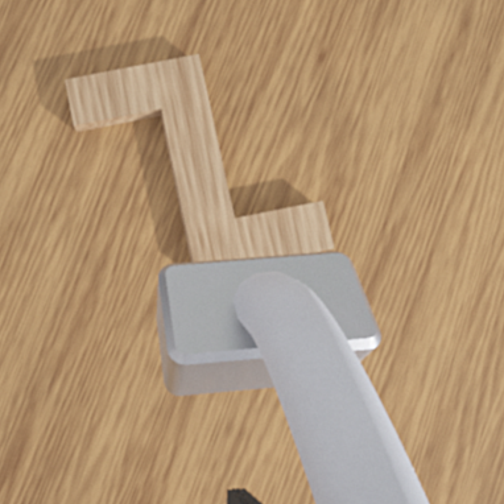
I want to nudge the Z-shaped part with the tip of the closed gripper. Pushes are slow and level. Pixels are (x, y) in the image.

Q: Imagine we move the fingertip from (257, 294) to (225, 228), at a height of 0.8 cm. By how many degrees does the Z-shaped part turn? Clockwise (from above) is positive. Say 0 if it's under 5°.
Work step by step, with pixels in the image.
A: In the image, it goes mostly up.
The center of mass is at (196, 165).
The push's line passes through the center of mass.
Pushing up, through the center of mass, slides it with almost no turn.
Answer: 0
